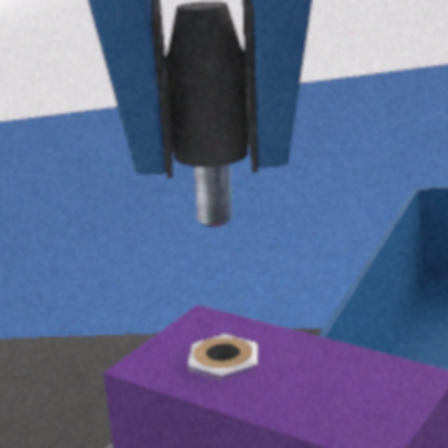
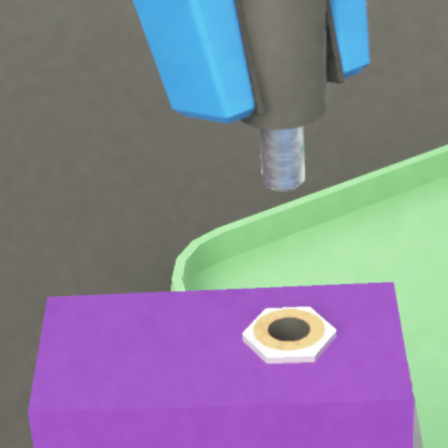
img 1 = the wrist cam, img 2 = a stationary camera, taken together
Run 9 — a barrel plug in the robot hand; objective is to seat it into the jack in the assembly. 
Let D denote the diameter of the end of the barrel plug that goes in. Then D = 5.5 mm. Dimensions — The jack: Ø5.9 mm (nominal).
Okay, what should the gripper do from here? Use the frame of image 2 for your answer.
It's lined up and straight, so slide it straight in.

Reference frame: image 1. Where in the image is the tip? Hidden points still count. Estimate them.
(215, 222)

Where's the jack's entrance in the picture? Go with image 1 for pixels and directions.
(223, 352)

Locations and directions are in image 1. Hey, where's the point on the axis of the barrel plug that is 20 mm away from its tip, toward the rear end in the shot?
(207, 97)

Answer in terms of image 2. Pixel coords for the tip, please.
(283, 183)

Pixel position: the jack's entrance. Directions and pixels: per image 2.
(288, 329)

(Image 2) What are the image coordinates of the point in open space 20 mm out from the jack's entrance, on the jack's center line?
(284, 206)

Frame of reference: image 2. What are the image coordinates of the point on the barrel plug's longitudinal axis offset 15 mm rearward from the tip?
(279, 79)

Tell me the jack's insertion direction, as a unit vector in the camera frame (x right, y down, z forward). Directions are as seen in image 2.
[0.12, 0.82, 0.56]

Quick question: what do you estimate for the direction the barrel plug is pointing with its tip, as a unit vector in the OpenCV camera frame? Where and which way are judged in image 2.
[0.12, 0.82, 0.56]

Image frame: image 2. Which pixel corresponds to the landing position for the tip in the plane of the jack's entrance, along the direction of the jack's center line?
(288, 329)

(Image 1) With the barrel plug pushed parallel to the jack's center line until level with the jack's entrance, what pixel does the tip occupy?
(223, 352)
